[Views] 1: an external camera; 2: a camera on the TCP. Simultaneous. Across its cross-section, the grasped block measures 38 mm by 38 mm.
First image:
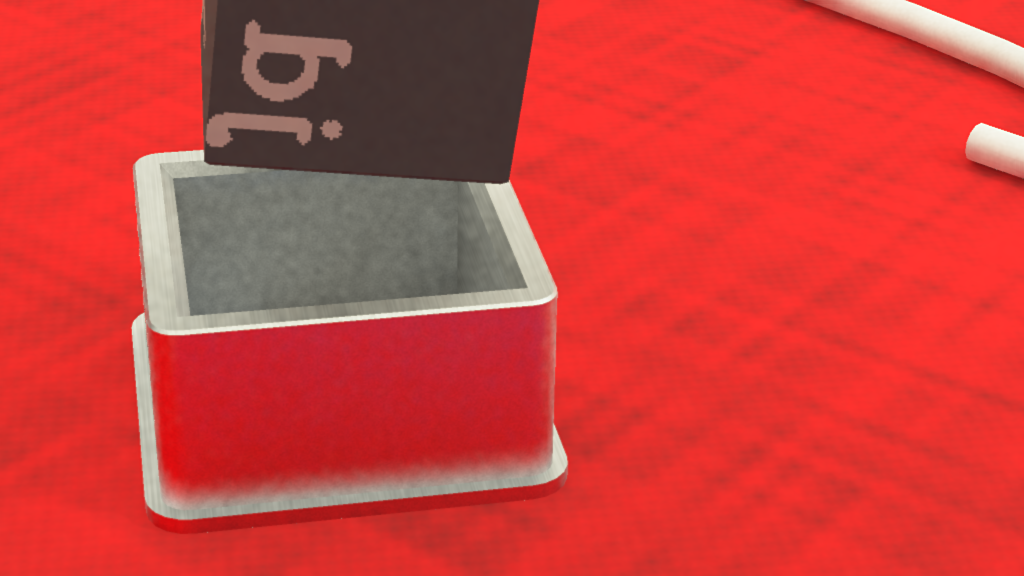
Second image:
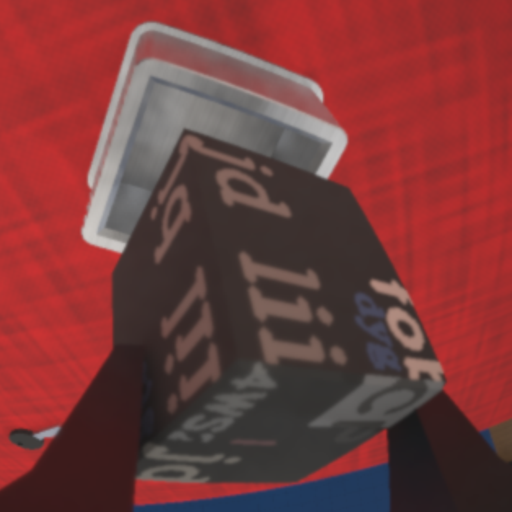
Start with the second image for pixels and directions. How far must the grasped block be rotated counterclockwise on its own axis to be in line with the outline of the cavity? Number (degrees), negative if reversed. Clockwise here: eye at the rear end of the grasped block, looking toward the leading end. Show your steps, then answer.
Across its leading end, its midline runs from [147, 207] to [296, 248]
Matched to the cavity, that would run from [145, 210] to [299, 245]
So it's rolled about 3° clockwise
Final answer: 3
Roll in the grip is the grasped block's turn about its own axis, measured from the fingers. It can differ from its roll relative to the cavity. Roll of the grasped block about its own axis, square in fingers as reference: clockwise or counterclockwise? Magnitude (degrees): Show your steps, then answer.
Across its leading end, its midline runs from [147, 207] to [296, 248]
Square in the fingers, that would run from [141, 228] to [307, 229]
So it's rolled about 18° clockwise
Final answer: 18° clockwise
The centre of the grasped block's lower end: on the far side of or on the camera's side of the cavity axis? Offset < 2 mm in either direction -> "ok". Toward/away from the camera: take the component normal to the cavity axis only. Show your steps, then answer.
The second image: leading end at [228, 229], cavity at [209, 190]
The first image: leading end at [347, 108], cavity at [334, 222]
Let g be the gap along the axis, d the offset away from the second image's camera, and s the offset to the right in the second image
s ≈ 2.8 mm
In the second image it looks 8.3 mm out along the axis: 0.54 g + 0.84 d - 0.02 s = 8.3
In the first image it looks 14.9 mm out along the axis: 0.89 g - 0.37 d + 0.28 s = 14.9
Solving: g = 15.8 mm, d = -0.2 mm
Final answer: ok
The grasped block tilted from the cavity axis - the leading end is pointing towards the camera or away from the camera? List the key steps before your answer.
Leading end at [228, 229]
30 mm back along its center line: [259, 352]
If it were straight, that would be at [244, 343]
The difference has a component of 12.3 px away from the camera
At about 3.76 px/mm, that's 12.3 / 3.76 = 3.3 mm
Its rear end leans asin(3.3 / 30) = 6° that way, so its leading end points towards the camera
Final answer: towards
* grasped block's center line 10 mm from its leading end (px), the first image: [355, 39]
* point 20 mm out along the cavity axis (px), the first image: [329, 85]
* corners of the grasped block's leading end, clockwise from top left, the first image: [205, 39], [466, 59], [500, 184], [210, 164]
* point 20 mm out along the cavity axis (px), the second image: [216, 244]
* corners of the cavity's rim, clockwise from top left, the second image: [155, 84], [323, 146], [248, 273], [103, 231]
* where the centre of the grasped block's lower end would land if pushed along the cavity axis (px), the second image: [221, 188]
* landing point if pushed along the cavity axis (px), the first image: [349, 215]
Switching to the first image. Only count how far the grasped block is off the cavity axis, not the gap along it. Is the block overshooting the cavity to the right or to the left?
right
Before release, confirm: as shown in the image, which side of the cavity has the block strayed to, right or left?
Right
